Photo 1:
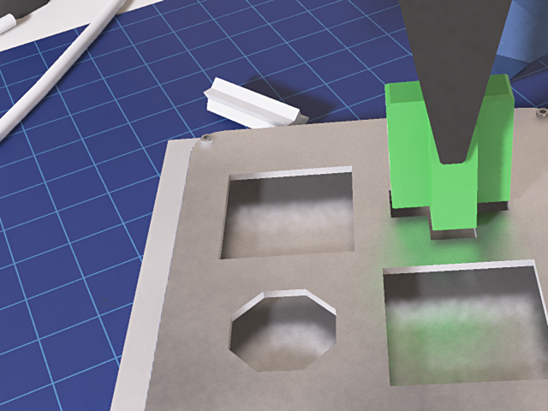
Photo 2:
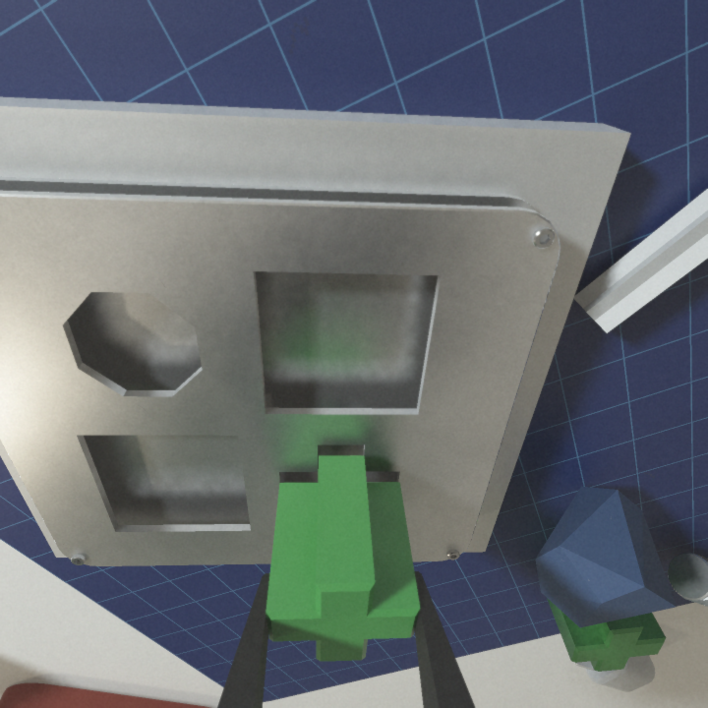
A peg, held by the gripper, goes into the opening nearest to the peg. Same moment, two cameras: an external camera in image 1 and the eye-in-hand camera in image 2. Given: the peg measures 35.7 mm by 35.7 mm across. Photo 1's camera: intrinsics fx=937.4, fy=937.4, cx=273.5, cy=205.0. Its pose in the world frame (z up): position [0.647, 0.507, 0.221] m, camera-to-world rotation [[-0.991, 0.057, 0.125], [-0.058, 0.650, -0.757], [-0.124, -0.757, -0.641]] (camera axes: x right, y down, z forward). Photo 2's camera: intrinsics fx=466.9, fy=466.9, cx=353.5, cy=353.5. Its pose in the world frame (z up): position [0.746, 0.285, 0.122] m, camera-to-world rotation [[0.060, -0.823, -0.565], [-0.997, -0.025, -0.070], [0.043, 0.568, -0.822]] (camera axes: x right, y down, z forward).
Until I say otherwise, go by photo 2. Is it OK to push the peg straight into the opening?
Yes. It's lined up and straight, so slide it straight in.

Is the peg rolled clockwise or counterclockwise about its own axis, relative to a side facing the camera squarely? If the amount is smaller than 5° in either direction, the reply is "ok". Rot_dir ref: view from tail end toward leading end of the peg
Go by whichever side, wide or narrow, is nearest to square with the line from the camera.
ok
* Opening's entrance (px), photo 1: (447, 199)
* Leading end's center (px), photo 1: (448, 193)
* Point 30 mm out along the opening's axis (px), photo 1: (447, 122)
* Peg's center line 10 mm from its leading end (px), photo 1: (448, 169)
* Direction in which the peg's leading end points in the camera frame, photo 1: [0.12, 0.76, 0.64]
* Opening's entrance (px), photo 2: (339, 486)
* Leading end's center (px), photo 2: (339, 493)
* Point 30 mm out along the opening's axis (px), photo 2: (341, 580)
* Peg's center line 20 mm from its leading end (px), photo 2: (341, 553)
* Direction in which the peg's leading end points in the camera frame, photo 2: [-0.05, -0.57, 0.82]
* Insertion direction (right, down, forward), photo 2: [-0.04, -0.57, 0.82]
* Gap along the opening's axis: 2 mm
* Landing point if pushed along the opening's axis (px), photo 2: (339, 487)
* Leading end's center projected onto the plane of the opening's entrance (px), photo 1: (448, 199)
